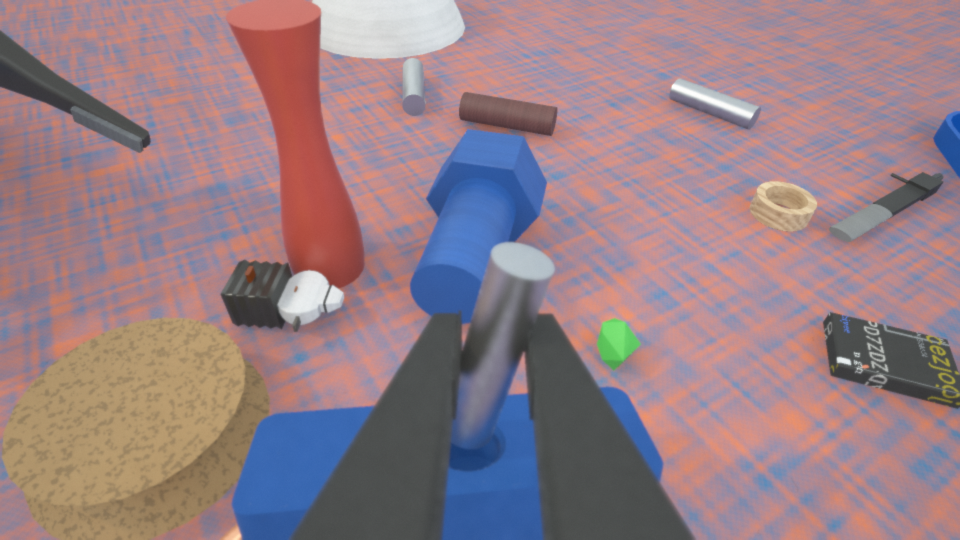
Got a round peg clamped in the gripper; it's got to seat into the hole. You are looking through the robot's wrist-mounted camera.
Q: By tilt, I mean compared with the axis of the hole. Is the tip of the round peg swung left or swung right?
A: It's swung left.

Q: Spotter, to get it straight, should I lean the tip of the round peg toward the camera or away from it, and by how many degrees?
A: Toward the camera, 7°
